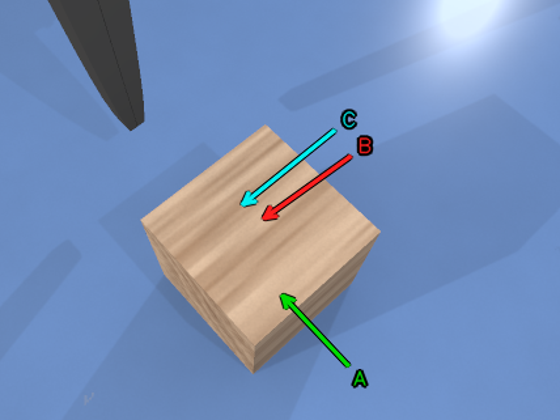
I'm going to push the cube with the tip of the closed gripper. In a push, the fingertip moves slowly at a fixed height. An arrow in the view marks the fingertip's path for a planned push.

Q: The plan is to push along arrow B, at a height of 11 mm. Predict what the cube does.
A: It slides, and turns counterclockwise by about 10° (seen from above).
